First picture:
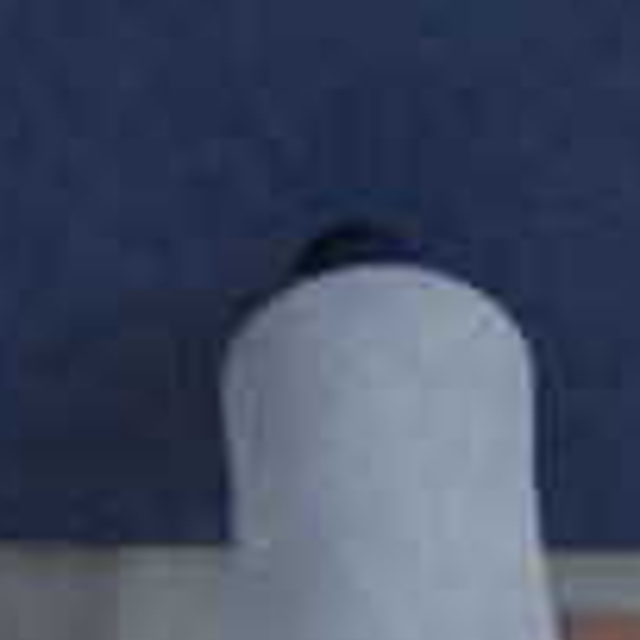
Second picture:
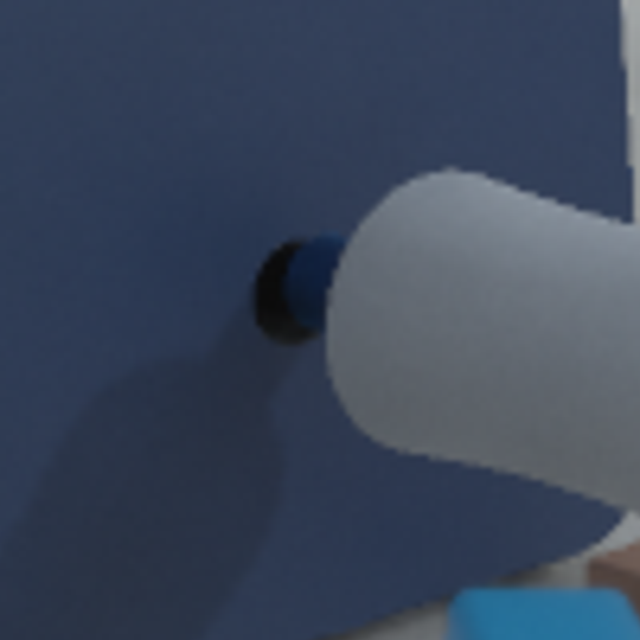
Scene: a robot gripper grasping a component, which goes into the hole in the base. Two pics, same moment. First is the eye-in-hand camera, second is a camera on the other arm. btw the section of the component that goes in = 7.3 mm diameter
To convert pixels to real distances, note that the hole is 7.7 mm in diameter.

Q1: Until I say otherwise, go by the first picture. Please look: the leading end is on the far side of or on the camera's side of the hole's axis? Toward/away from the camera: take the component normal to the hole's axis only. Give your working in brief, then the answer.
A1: The first picture: leading end at x=368, y=274, hole at x=353, y=269
The second picture: leading end at x=321, y=280, hole at x=296, y=293
Let g be the gap along the axis, d the offset away from the first picture's camera, and s the offset to the right in the first picture
s ≈ 1.0 mm
In the first picture it looks 0.3 mm out along the axis: 0.59 g + 0.81 d = 0.3
In the second picture it looks -1.4 mm across the axis (down is positive): 0.89 d - 0.46 s = -1.4
Solving: g = 2.0 mm, d = -1.1 mm
So: camera's side
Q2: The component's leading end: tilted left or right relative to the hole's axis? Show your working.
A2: Leading end at x=368, y=274
30 mm back along its center line: x=389, y=576
If it were straight, that would be at x=373, y=569
The difference has a component of 16.5 px right
At about 16.65 px/mm, that's 16.5 / 16.65 = 1.0 mm
Its tail end leans asin(1.0 / 30) = 2° that way, so its leading end points left
So: left
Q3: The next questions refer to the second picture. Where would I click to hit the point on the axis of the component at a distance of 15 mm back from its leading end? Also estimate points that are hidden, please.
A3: x=458, y=318
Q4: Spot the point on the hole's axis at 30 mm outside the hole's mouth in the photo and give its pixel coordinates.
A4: x=569, y=368
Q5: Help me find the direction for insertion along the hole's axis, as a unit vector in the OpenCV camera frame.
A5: [-0.47, -0.14, 0.87]
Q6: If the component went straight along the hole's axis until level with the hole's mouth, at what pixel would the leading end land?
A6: x=305, y=276
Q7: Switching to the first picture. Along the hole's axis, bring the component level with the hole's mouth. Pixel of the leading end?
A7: x=367, y=257
